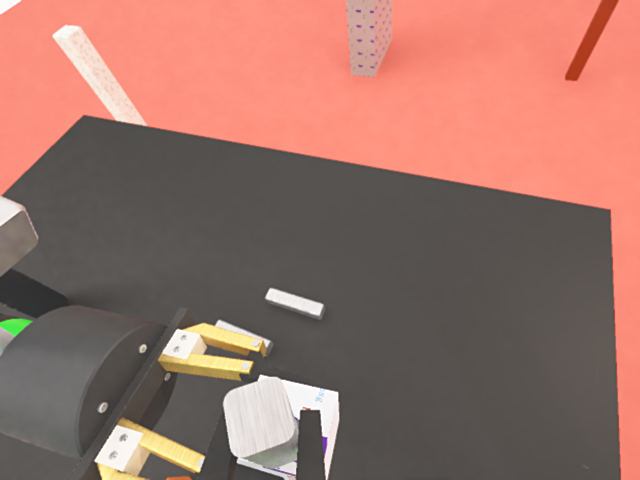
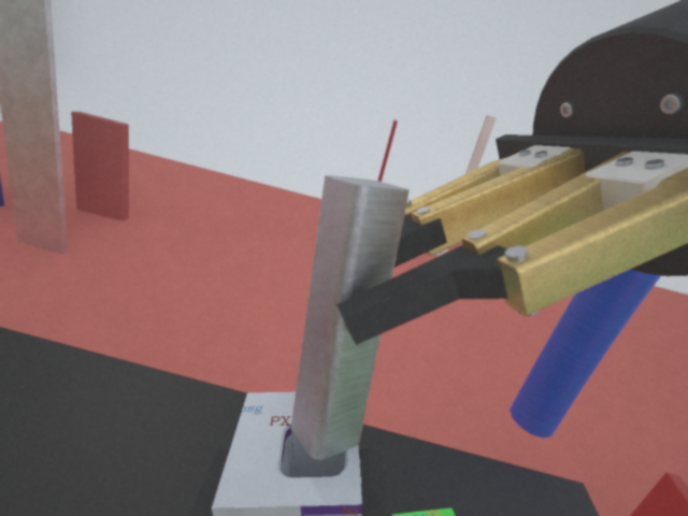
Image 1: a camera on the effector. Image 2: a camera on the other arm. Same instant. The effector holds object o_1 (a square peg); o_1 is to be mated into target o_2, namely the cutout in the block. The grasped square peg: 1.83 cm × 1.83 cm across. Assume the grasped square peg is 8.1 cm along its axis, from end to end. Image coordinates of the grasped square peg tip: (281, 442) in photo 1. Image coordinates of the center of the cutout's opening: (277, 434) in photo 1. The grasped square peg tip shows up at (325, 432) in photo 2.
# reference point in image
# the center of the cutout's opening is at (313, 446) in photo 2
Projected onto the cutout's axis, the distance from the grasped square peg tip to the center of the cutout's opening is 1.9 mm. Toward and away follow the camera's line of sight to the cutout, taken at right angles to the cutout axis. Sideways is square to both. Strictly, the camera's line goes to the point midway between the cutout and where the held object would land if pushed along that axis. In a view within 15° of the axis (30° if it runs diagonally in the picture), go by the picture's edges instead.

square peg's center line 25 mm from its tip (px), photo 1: (276, 436)
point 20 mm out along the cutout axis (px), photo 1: (270, 419)
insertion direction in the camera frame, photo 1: [0.04, 0.71, 0.71]
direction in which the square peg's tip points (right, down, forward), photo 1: [-0.02, 0.57, 0.82]
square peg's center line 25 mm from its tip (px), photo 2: (336, 365)
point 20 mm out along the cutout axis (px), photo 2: (311, 397)
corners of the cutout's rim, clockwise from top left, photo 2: (286, 423), (344, 421), (345, 474), (277, 476)
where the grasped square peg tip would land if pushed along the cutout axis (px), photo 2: (325, 436)
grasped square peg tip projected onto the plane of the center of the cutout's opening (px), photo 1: (281, 443)

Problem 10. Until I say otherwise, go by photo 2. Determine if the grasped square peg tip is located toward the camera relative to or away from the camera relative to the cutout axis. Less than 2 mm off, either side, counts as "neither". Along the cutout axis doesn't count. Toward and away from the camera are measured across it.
away

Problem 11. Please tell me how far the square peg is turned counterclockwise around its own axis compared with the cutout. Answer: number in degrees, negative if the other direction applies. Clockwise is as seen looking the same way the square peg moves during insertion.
32

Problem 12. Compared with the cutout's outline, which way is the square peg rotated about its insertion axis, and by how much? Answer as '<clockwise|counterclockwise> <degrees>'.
counterclockwise 32

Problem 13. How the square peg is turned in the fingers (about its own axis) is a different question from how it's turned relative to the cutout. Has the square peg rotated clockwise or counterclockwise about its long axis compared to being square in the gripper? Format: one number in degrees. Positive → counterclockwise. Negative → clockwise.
18

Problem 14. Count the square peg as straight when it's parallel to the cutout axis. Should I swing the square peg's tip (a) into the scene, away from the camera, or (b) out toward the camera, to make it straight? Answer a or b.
a

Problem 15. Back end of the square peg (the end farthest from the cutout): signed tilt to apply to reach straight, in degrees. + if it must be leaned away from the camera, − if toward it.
-5°

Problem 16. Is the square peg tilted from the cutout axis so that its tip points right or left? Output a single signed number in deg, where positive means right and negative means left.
-9

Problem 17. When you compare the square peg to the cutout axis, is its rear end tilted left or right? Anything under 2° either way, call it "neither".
right

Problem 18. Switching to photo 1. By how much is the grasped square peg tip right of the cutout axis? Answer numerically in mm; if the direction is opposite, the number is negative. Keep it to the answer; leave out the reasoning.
0.3
